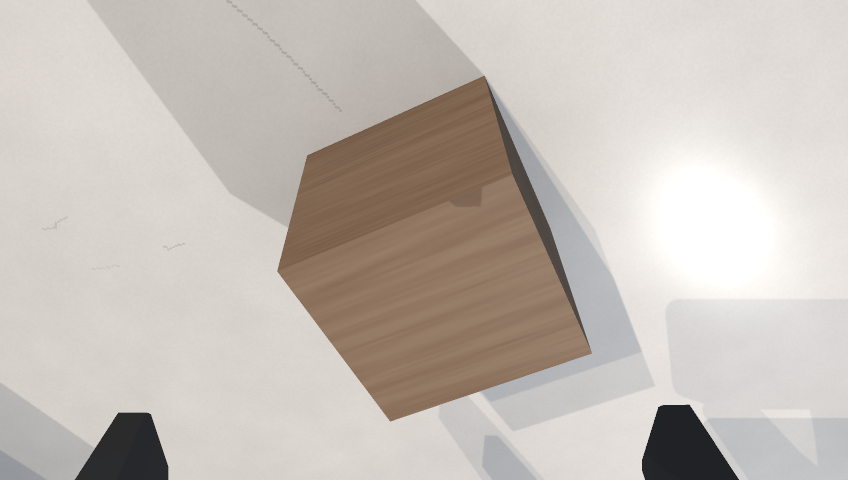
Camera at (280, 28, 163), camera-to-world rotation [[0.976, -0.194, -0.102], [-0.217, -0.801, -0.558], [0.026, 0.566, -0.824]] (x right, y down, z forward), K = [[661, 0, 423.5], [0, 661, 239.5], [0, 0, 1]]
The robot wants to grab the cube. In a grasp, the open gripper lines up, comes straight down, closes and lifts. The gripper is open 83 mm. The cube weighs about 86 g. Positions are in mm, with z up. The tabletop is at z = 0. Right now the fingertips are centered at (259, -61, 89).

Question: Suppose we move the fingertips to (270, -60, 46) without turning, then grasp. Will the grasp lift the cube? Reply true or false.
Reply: true
